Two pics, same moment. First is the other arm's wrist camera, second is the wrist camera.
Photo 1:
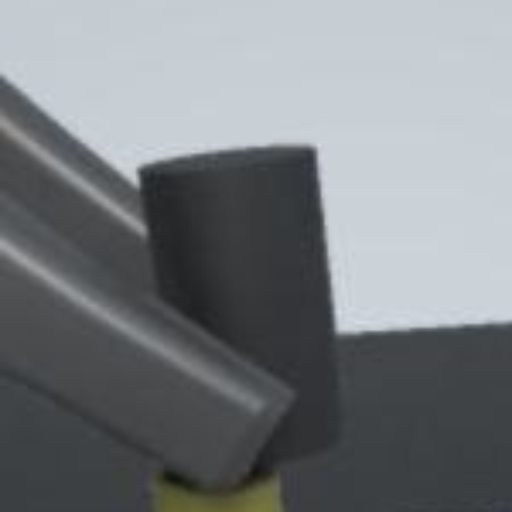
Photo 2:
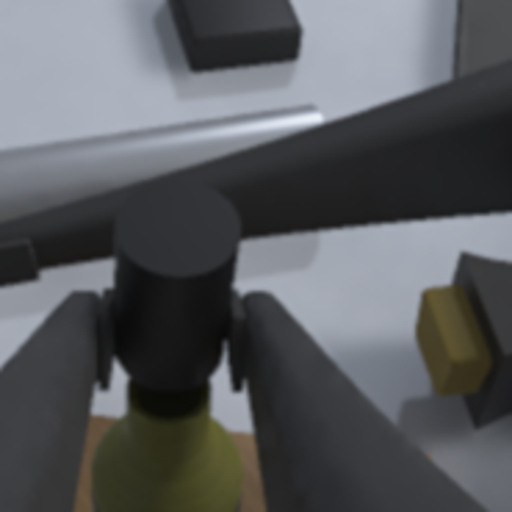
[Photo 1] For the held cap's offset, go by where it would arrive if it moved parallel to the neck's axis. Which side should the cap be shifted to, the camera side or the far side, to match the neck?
The far side, 1 mm.
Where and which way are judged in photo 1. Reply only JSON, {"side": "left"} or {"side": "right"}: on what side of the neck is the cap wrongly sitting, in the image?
{"side": "right"}
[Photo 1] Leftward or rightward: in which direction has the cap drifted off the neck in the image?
Rightward
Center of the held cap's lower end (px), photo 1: (265, 440)
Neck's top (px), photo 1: (214, 471)
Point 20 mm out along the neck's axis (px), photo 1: (196, 284)
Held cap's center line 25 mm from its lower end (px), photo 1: (232, 198)
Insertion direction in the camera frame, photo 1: [0.05, 0.92, 0.38]
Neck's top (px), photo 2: (169, 389)
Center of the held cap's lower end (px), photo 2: (169, 346)
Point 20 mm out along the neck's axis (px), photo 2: (171, 307)
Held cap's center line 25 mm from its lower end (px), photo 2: (176, 244)
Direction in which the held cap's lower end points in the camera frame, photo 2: [-0.03, 0.60, 0.80]
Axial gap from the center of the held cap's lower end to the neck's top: 3 mm
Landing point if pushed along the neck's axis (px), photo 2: (168, 359)
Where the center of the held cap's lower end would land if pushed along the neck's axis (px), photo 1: (268, 471)
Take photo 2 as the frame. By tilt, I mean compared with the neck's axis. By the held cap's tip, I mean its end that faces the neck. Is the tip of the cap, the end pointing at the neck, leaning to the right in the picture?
No
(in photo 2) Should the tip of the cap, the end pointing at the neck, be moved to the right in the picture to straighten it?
Yes
